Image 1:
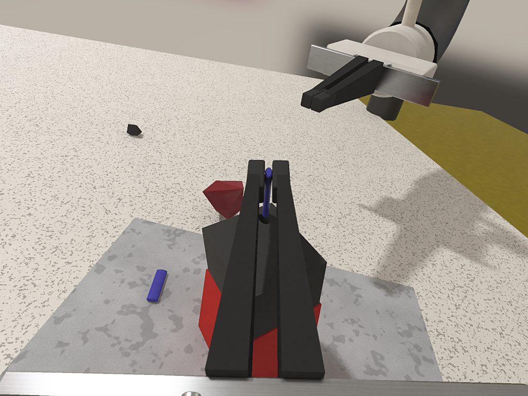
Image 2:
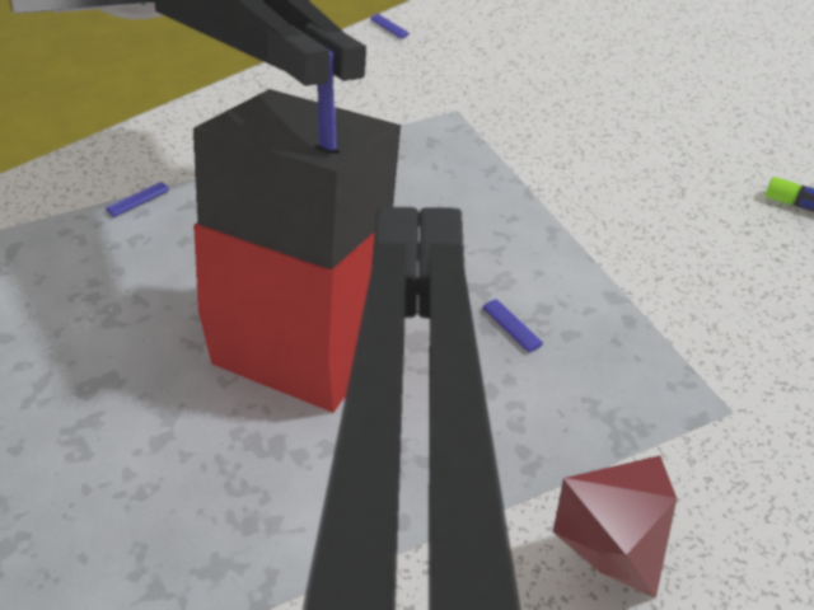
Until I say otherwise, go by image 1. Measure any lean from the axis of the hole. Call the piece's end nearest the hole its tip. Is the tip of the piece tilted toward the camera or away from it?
away

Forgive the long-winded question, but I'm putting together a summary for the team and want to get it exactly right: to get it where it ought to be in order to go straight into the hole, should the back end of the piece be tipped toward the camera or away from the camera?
Away

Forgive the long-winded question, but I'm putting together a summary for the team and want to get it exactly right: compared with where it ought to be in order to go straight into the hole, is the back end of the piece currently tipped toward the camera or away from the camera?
Toward

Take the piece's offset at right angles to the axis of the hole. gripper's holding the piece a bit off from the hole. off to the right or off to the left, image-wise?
to the right

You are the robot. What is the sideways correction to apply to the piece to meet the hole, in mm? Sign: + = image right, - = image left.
-1.1 mm

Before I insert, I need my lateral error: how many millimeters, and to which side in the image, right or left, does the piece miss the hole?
1.1 mm, right

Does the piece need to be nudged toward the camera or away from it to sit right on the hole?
Toward it

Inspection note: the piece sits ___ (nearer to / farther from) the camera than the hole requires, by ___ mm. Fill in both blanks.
Farther from, 2.5 mm

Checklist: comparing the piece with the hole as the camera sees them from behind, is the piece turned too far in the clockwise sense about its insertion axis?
Yes

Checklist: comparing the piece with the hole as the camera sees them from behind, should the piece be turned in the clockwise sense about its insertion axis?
No

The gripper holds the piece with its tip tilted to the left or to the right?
The tip is tilted to the left.
